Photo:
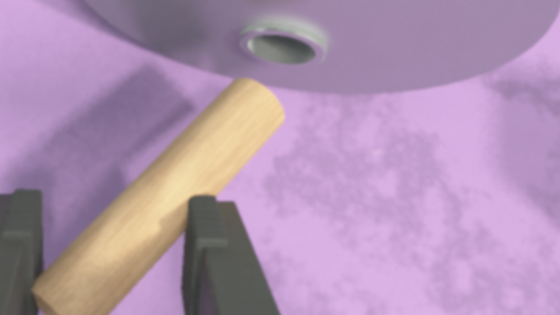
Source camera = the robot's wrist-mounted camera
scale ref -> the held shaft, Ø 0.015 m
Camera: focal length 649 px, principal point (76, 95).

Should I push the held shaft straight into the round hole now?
No. Tilt the held shaft's back end 25 degrees right and 16 degrees to the far side, pivoting on its tip. Move the held shaft 0.29 cm right and 0.30 cm to the near side. Then slide it straight in.
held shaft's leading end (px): (256, 103)
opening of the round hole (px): (281, 49)
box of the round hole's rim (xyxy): [248, 34, 315, 64]
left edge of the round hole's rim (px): (248, 43)
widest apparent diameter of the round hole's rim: 68 px
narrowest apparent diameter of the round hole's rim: 28 px
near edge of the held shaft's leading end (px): (263, 85)
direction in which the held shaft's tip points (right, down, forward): [0.69, -0.62, 0.37]
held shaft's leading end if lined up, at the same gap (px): (270, 101)
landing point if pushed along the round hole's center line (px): (267, 52)
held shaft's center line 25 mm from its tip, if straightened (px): (233, 206)
